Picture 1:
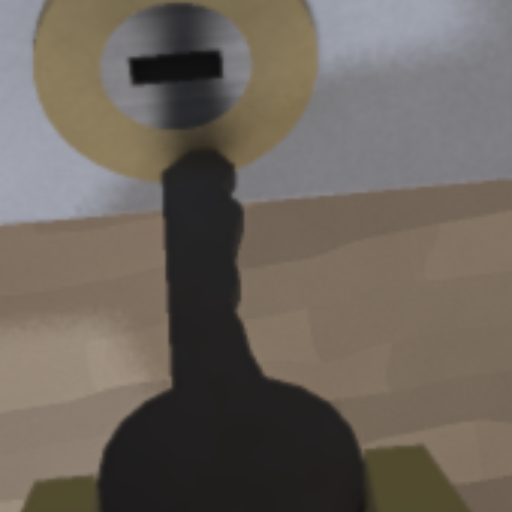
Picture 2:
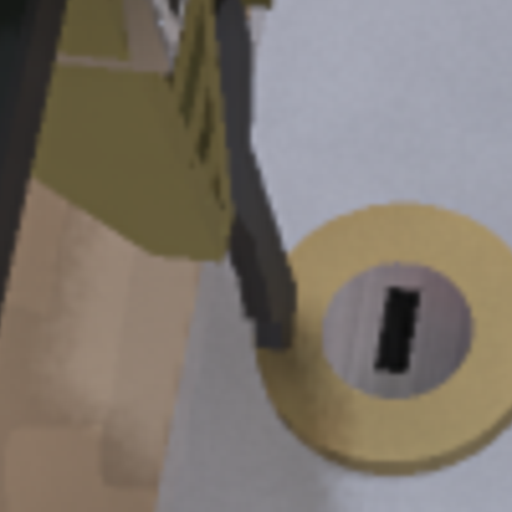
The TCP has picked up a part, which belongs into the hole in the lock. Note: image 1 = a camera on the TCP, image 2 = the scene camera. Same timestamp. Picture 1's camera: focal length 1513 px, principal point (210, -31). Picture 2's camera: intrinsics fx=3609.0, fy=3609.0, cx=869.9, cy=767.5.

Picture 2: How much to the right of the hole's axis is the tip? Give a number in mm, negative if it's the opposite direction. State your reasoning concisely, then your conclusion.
Tip at (280, 334), hole at (397, 330)
Gap along the axis ≈ 0.1 mm
Pushed straight in, it lands at (280, 335)
Its miss has a component of 113.6 px left
Scale that way ≈ 10.95 px/mm
Offset = 113.6 / 10.95 = 10.4 mm
Answer: -10.4

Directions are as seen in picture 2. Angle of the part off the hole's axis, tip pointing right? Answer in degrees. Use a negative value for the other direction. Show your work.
Tip at (280, 334)
20 mm back along its center line: (245, 232)
If it were straight, that would be at (245, 232)
The difference has a component of 0.0 px left
At about 11.64 px/mm, that's 0.0 / 11.64 = 0.0 mm
Its rear end leans asin(0.0 / 20) = 0° that way
Answer: 0

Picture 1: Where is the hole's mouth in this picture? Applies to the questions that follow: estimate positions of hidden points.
(176, 67)

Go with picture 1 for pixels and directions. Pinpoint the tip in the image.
(202, 160)

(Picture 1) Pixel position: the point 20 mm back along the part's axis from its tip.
(215, 300)

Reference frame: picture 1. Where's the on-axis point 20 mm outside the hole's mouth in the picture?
(185, 200)

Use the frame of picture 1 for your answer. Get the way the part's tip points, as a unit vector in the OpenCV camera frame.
[-0.06, -0.48, 0.87]

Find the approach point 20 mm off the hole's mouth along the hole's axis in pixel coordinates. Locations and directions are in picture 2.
(369, 227)

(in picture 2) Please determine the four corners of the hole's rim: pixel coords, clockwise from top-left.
(387, 286), (421, 290), (407, 374), (373, 371)

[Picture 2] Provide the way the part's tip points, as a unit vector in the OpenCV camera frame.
[0.00, 0.33, 0.94]

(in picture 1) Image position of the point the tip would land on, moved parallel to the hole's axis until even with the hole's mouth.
(202, 159)

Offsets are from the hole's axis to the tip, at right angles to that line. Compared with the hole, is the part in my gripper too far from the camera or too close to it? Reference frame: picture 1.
It's too far from the camera.

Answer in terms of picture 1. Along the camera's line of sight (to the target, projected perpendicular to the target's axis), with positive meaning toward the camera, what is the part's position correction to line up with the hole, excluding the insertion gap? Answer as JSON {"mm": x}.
{"mm": 10.6}
